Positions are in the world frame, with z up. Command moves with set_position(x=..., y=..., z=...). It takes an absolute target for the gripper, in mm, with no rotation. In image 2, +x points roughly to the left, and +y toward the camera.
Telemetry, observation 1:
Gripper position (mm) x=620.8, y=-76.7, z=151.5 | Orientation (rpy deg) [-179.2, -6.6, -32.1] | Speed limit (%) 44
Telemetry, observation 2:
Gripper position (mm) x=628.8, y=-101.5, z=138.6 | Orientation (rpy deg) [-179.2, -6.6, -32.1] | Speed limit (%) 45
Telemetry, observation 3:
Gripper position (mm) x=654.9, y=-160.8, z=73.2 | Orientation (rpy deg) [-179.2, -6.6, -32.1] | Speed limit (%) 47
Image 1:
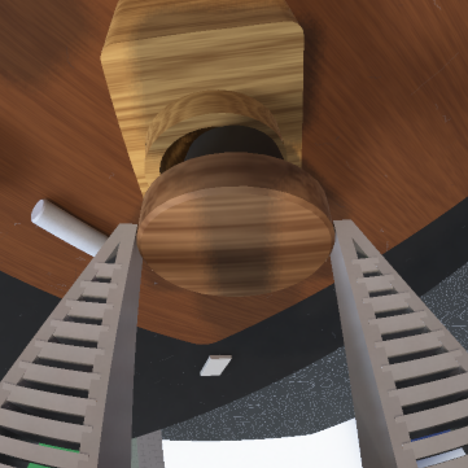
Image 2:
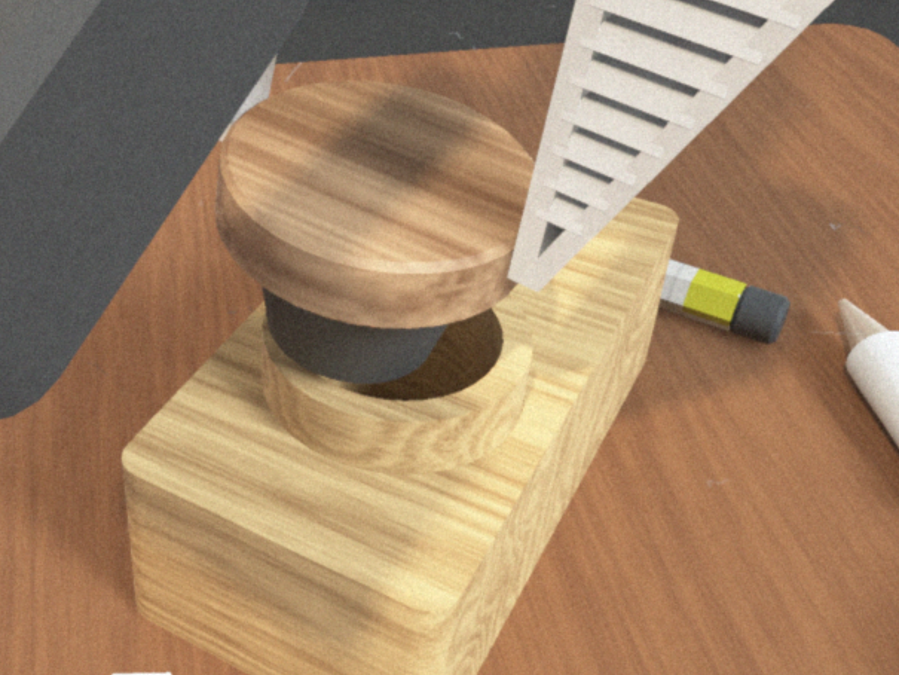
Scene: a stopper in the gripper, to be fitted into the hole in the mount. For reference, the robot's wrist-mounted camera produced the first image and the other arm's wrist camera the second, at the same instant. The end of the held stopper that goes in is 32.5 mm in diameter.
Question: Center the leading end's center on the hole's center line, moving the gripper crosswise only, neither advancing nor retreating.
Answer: set_position(x=647.7, y=-163.3, z=73.2)
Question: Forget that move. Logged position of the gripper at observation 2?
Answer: x=628.8, y=-101.5, z=138.6
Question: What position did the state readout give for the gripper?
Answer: x=654.9, y=-160.8, z=73.2
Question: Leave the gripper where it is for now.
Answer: set_position(x=654.9, y=-160.8, z=73.2)
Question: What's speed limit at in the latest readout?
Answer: 47%
